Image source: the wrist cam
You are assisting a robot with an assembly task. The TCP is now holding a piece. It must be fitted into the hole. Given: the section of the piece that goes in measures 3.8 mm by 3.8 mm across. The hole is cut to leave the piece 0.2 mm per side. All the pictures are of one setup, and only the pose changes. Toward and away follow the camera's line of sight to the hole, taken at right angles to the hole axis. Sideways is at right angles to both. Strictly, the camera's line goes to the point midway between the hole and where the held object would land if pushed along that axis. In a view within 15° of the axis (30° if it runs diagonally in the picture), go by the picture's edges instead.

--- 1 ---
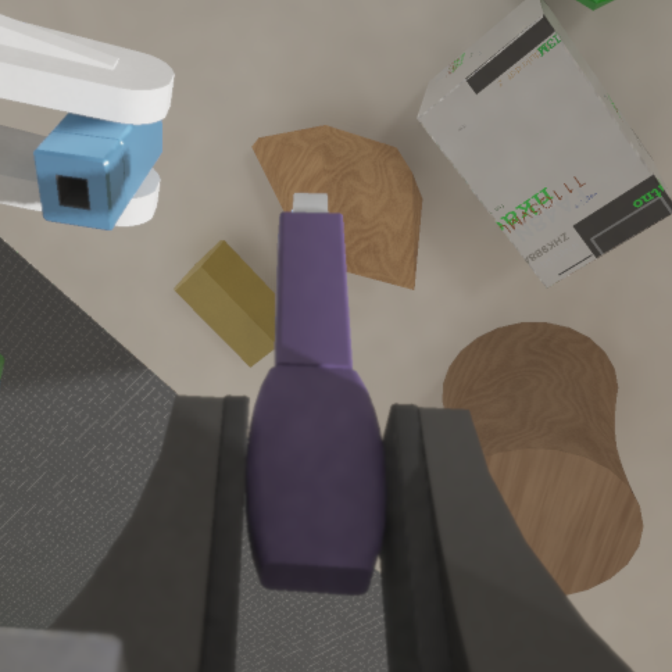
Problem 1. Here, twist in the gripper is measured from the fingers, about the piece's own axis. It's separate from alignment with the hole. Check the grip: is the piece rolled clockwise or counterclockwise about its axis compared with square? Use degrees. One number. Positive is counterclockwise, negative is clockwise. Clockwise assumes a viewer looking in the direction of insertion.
0.0

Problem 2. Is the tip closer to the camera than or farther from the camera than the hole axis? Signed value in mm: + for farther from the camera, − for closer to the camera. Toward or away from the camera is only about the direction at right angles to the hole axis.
-20

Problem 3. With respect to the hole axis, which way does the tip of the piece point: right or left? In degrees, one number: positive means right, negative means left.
-10.7

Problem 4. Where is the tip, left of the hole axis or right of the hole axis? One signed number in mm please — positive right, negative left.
+26

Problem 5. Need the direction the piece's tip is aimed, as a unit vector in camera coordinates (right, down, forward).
[0.09, -0.76, 0.64]

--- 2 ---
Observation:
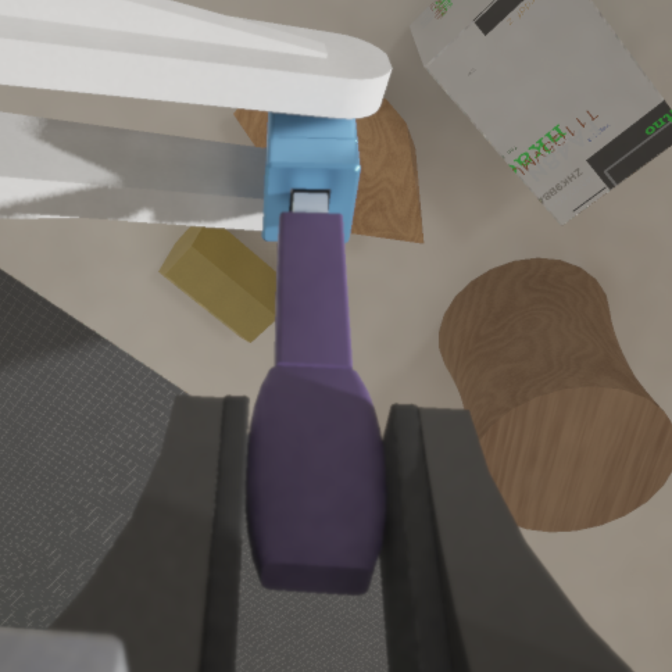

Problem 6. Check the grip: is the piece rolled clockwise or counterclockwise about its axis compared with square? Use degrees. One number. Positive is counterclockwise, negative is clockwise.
0.0

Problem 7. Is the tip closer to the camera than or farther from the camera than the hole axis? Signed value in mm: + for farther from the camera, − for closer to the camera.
0

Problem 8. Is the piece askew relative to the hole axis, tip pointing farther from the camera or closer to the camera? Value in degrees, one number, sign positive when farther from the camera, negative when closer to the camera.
0.0

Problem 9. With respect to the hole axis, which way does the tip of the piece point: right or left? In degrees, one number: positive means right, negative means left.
0.0

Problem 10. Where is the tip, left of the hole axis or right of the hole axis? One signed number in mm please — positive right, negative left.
0

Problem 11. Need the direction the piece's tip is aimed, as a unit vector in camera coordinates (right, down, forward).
[0.09, -0.76, 0.64]

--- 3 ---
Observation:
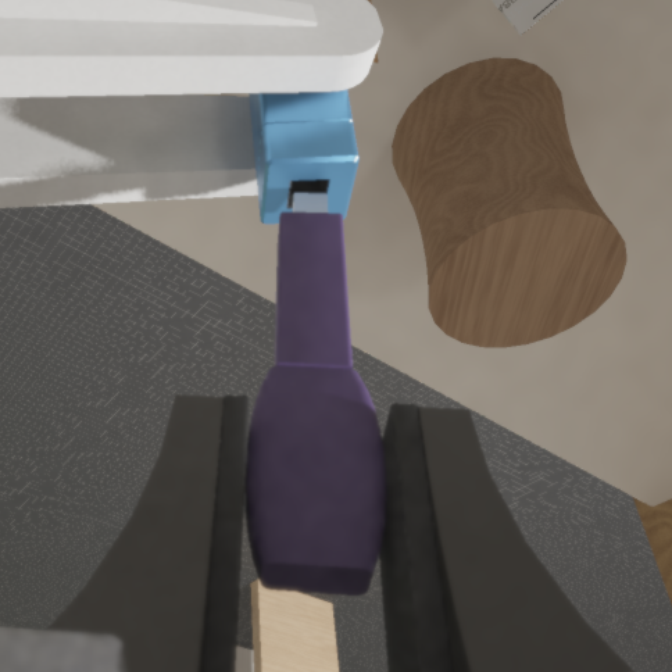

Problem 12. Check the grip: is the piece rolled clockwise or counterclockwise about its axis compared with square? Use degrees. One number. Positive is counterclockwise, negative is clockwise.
0.0

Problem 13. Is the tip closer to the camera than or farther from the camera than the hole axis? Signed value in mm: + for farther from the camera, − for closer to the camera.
0

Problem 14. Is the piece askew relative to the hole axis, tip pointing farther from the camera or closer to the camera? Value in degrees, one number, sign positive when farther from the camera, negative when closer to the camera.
+16.2

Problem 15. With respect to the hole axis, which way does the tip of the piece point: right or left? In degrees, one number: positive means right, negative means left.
+3.4

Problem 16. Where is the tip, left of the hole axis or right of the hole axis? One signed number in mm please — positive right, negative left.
0

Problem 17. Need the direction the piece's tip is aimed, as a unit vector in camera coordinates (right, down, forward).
[0.09, -0.76, 0.64]

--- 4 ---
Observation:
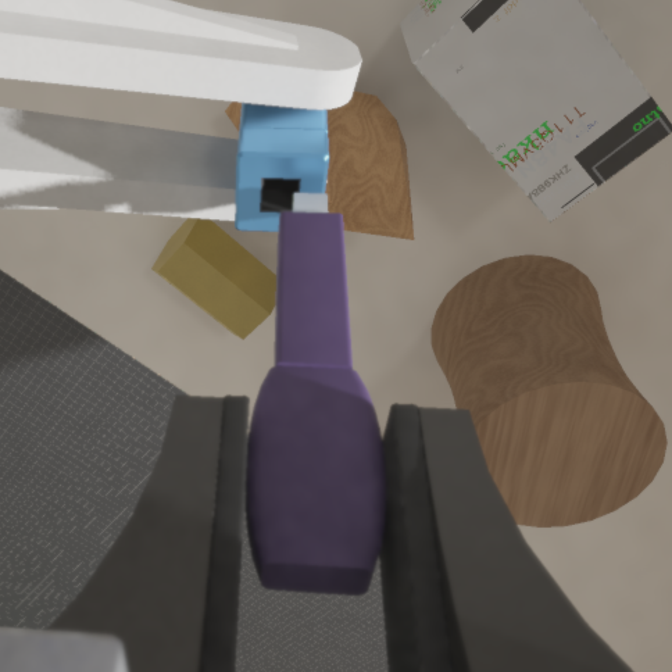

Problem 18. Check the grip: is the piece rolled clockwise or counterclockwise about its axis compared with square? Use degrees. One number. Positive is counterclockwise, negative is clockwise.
0.0

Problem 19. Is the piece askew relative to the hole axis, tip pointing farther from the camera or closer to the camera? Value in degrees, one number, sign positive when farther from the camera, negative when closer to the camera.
0.0

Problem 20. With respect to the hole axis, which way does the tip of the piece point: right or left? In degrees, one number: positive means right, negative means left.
0.0

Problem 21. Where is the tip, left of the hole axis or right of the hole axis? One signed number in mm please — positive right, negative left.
+3

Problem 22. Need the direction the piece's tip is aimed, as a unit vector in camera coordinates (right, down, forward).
[0.09, -0.76, 0.64]
